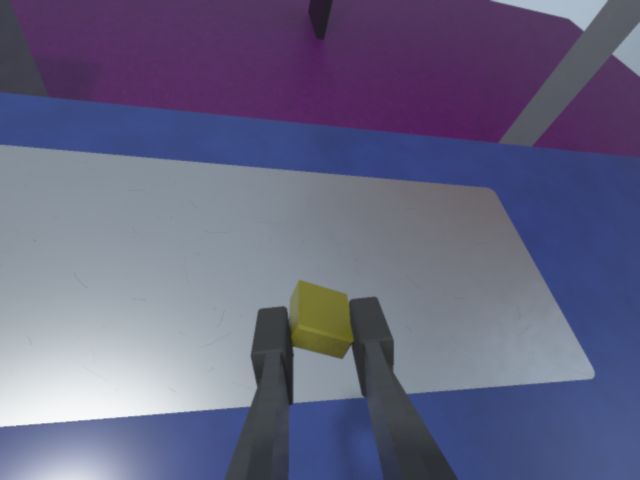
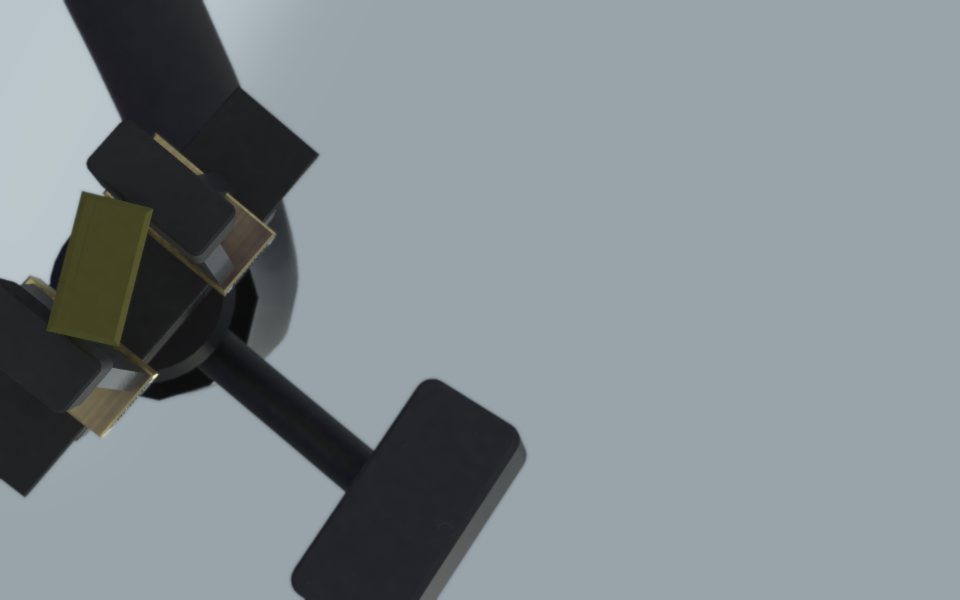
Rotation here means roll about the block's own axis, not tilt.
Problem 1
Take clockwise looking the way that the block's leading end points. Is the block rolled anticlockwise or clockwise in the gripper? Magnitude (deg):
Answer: 26 deg clockwise
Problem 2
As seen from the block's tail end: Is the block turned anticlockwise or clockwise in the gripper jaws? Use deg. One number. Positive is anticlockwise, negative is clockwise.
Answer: -26
